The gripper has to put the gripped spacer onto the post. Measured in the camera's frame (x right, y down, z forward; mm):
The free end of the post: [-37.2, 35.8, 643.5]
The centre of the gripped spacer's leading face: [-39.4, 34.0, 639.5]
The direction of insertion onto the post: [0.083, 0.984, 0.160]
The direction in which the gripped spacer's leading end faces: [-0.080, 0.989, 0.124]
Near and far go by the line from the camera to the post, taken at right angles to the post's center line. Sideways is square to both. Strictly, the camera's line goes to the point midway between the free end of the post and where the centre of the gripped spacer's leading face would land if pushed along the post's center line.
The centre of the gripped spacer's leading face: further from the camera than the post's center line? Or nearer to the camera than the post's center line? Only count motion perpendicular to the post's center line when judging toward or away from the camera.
Nearer
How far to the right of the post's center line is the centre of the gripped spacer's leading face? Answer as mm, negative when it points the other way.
-2
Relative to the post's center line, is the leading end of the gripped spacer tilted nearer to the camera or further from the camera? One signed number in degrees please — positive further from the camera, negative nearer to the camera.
-1
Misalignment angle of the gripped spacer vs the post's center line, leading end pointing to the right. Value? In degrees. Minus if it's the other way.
-9
